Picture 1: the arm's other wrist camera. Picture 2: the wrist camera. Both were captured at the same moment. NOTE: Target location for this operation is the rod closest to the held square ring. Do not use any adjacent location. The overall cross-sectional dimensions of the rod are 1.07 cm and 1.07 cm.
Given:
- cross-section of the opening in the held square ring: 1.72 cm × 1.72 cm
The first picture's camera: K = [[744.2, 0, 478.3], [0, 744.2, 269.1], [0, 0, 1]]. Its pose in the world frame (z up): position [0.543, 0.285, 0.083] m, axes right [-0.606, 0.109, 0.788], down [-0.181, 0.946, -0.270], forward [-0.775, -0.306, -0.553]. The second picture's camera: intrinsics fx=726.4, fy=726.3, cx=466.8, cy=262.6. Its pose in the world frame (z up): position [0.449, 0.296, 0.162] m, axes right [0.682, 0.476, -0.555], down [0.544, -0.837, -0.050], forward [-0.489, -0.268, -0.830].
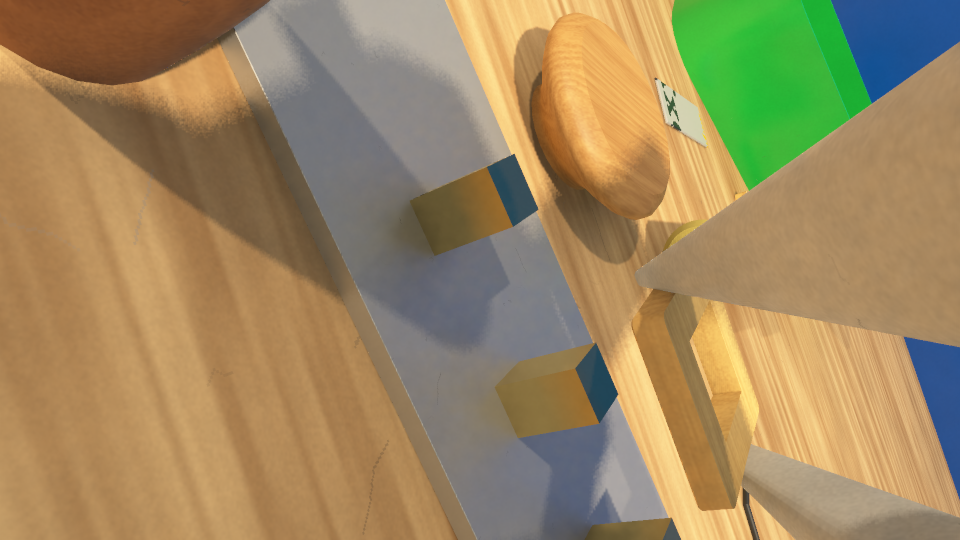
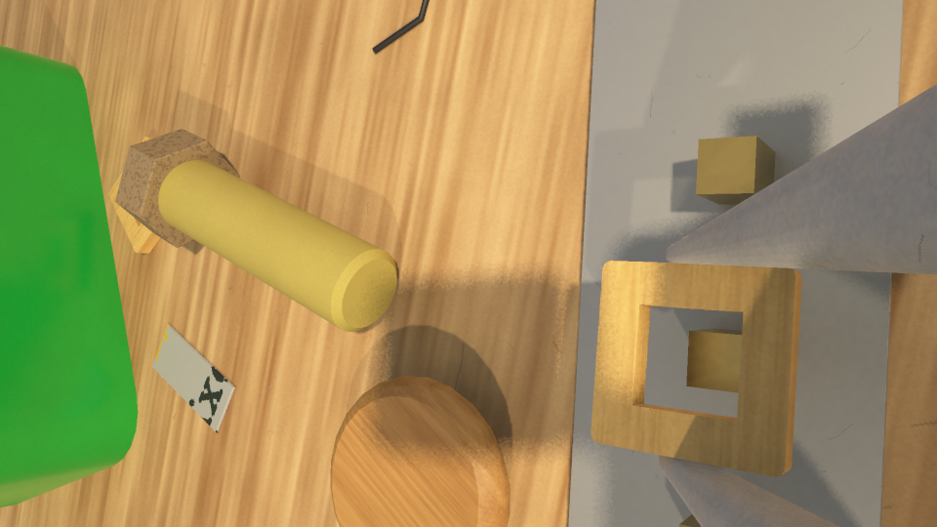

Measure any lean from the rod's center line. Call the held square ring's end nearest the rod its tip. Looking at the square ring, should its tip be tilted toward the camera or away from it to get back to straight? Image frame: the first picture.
away
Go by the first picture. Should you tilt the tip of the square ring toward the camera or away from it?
away
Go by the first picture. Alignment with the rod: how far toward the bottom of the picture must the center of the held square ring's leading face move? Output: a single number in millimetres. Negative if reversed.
-1.6
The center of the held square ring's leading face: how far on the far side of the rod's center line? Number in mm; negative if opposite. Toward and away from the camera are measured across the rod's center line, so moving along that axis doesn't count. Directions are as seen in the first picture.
-0.4
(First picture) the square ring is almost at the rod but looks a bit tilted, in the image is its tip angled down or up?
its tip is angled up.
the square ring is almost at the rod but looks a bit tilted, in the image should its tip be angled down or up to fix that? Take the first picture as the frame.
its tip should be angled down.
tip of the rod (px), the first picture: (597, 381)
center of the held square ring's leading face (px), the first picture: (687, 373)
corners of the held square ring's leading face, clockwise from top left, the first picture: (676, 253), (732, 412), (700, 515), (628, 322)
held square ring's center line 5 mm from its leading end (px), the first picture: (717, 367)
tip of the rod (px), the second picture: (716, 361)
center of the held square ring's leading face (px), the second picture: (695, 360)
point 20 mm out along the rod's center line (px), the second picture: (683, 368)
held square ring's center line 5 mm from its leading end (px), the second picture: (686, 360)
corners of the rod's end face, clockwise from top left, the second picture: (689, 330), (747, 335), (744, 393), (686, 386)
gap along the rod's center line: 16.5 mm
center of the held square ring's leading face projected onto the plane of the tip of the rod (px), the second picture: (721, 354)
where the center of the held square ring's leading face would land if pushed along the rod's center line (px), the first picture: (598, 391)
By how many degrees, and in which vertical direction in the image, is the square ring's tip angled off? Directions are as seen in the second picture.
3° down
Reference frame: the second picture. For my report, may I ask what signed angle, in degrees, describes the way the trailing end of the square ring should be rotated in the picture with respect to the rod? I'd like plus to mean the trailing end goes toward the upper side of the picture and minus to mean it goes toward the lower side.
-3°
